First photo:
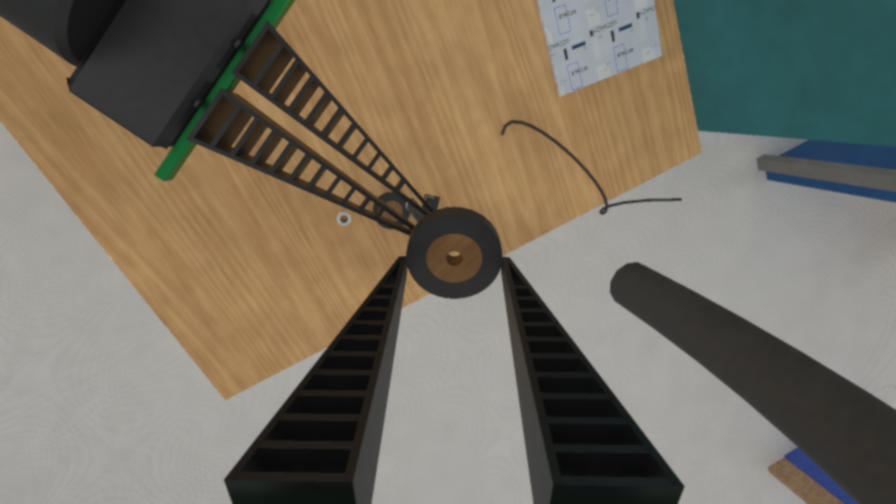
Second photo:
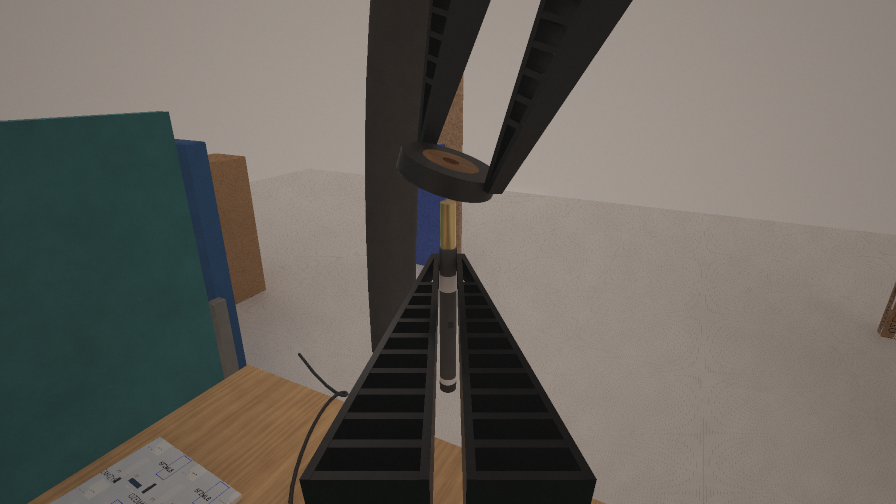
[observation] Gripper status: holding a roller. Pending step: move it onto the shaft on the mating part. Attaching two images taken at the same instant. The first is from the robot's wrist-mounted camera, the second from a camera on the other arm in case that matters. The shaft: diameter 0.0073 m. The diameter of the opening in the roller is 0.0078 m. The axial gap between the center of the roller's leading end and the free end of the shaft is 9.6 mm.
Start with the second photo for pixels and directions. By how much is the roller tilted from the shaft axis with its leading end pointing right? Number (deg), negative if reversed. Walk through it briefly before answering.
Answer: Leading end at [444, 181]
10 mm back along its center line: [451, 160]
If it were straight, that would be at [444, 158]
The difference has a component of 6.9 px right
At about 2.26 px/mm, that's 6.9 / 2.26 = 3.1 mm
Its tail end leans asin(3.1 / 10) = 18° that way, so its leading end points left
So: -18
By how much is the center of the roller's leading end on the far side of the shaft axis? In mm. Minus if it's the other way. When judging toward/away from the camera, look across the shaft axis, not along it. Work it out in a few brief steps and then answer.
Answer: The second photo: leading end at [444, 181], shaft at [448, 202]
The first photo: leading end at [454, 249], shaft at [446, 245]
Let g be the gap along the axis, d the offset away from the second photo's camera, and s the offset to the right in the second photo
s ≈ -1.6 mm
In the second photo it looks 9.5 mm out along the axis: 0.97 g + 0.26 d = 9.5
In the first photo it looks 4.0 mm out along the axis: 0.38 g + 0.9 d + 0.21 s = 4.0
Solving: g = 9.6 mm, d = 0.8 mm
So: 0.8
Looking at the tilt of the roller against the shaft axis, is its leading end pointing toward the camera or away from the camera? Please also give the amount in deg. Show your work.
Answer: If it were straight, the roller would be seen about 78° from end-on
It's seen about 73° from end-on
Its tail end leans 78 - 73 = 5° toward the camera, so its leading end points away from the camera
So: 5° away
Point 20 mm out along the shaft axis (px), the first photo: [456, 257]
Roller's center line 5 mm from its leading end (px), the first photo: [454, 254]
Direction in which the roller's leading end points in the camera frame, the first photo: [0.02, -0.48, 0.88]
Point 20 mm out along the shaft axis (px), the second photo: [448, 158]
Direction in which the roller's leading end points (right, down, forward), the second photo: [-0.30, 0.85, 0.43]
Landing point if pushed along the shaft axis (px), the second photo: [444, 201]
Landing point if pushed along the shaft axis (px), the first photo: [449, 243]
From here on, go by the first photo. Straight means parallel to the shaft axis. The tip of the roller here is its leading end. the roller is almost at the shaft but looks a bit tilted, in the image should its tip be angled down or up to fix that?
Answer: its tip should be angled down.
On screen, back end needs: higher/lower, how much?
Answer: Higher, 10°
